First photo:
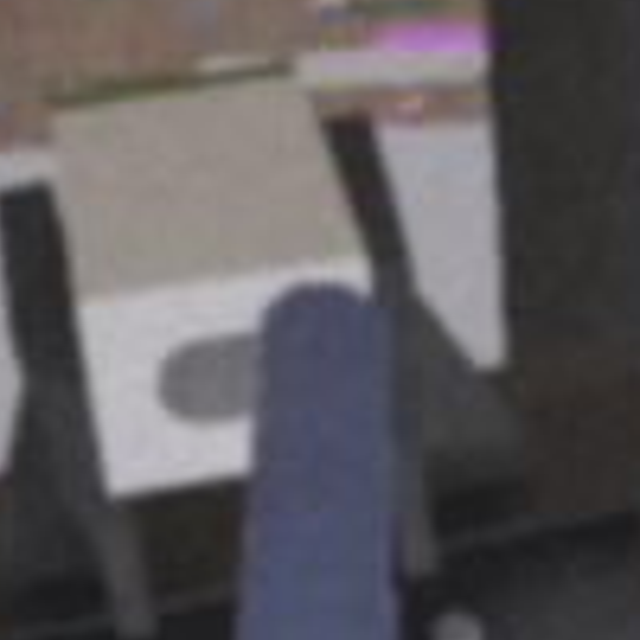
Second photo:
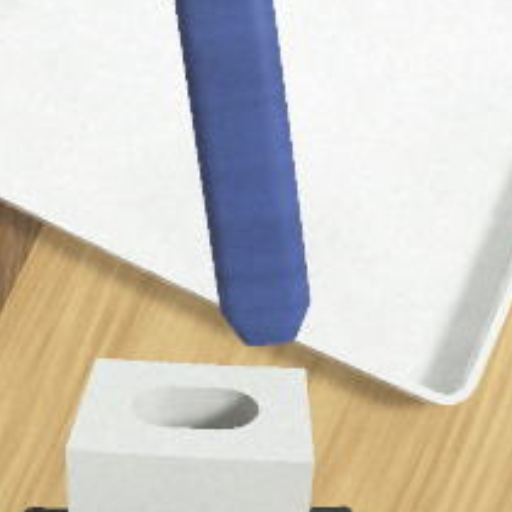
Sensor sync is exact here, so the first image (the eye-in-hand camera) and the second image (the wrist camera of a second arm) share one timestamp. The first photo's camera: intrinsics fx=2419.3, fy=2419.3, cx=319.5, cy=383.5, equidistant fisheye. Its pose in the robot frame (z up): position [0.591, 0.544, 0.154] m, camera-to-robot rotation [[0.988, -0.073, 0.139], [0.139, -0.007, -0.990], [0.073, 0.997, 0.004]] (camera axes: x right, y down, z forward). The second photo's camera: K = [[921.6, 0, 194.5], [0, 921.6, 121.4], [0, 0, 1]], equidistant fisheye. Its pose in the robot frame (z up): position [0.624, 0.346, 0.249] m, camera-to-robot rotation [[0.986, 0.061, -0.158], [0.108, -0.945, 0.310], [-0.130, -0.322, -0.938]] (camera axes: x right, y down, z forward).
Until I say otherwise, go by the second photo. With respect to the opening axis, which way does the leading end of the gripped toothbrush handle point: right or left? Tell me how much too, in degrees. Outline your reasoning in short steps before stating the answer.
Leading end at (269, 339)
30 mm back along its center line: (233, 68)
If it were straight, that would be at (283, 67)
The difference has a component of 50.1 px left
At about 9.96 px/mm, that's 50.1 / 9.96 = 5.0 mm
Its back end leans asin(5.0 / 30) = 10° that way, so its leading end points right
Answer: right, 10°
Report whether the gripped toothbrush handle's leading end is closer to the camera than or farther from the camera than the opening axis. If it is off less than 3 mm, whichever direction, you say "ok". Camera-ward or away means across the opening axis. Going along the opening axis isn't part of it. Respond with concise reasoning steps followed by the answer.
The second photo: leading end at (269, 339), opening at (195, 406)
The first photo: leading end at (322, 298), opening at (234, 377)
Let g be the gap along the axis, d the offset away from the second photo's camera, and s the offset to the right in the second photo
s ≈ 7.5 mm
In the second photo it looks 7.6 mm out along the axis: 0.86 g + 0.52 d - 0.02 s = 7.6
In the first photo it looks -4.4 mm out along the axis: 0.53 g - 0.84 d + 0.08 s = -4.4
Solving: g = 3.9 mm, d = 8.4 mm
Answer: farther
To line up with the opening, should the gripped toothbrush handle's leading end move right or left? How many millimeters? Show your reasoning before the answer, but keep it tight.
Leading end at (269, 339), opening at (195, 406)
Gap along the axis ≈ 4.0 mm
Pushed straight in, it lands at (267, 371)
Its miss has a component of 70.6 px right
Scale that way ≈ 9.36 px/mm
Offset = 70.6 / 9.36 = 7.5 mm
Answer: left, 7.5 mm
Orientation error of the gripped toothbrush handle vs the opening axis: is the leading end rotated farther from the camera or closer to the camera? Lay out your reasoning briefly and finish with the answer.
If it were straight, the gripped toothbrush handle would be seen about 63° from end-on
It's seen about 65° from end-on
Its back end leans 65 - 63 = 2° farther from the camera, so its leading end points closer to the camera
Answer: closer
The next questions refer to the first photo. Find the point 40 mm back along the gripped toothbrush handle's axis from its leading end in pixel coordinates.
(315, 598)
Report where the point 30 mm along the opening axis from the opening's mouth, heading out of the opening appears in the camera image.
(288, 593)
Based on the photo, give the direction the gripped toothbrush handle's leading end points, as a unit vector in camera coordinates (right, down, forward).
[0.01, -0.52, 0.86]
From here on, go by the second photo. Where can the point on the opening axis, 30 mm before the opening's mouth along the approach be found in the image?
(202, 123)
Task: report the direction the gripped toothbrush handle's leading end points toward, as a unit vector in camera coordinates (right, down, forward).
[0.14, 0.97, 0.19]
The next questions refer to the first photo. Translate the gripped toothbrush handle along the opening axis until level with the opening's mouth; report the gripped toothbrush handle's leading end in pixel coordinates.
(315, 274)
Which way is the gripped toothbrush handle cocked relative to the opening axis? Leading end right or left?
right
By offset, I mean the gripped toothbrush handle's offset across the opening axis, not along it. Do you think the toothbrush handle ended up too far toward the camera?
Yes
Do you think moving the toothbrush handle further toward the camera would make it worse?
Yes
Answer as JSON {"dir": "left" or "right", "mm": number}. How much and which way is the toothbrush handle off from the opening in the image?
{"dir": "right", "mm": 8.6}
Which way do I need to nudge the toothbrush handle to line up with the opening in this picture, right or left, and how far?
Left, 8.6 mm
